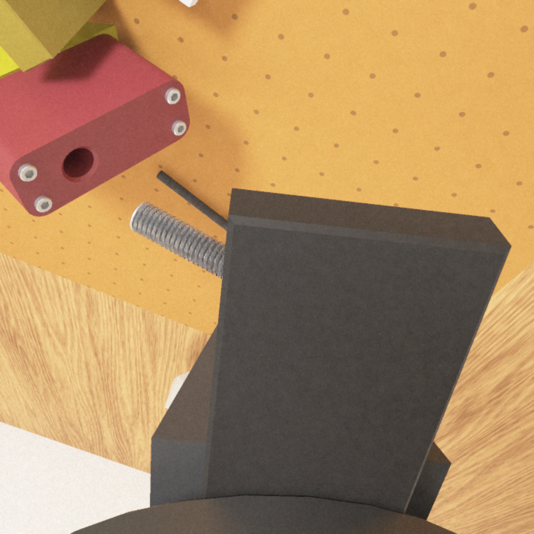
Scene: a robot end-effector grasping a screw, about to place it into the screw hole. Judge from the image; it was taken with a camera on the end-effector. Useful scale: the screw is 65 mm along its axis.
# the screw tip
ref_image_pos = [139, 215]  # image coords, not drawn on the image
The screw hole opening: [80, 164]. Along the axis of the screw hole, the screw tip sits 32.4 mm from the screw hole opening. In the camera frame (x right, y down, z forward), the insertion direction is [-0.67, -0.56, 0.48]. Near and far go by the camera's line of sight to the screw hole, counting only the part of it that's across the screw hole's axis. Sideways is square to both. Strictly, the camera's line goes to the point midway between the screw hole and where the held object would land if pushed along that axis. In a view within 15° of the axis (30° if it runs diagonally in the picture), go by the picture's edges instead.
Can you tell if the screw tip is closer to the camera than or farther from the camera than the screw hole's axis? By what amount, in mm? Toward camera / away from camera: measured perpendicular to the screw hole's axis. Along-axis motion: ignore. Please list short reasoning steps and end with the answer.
Tip at [139, 215], screw hole at [80, 164]
Gap along the axis ≈ 32.4 mm
Pushed straight in, it lands at [83, 164]
Its miss has a component of 1.6 px farther from the camera
Scale that way ≈ 2.46 px/mm
Offset = 1.6 / 2.46 = 0.7 mm
So: 0.7 mm farther
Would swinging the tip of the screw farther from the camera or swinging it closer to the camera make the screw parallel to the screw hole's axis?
farther
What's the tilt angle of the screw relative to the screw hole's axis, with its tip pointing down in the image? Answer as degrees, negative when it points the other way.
+13
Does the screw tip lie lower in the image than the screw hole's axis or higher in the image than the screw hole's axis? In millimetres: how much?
0.7 mm higher
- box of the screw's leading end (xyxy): [129, 201, 149, 230]
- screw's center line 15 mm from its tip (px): [181, 238]
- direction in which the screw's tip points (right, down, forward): [-0.87, -0.46, 0.19]
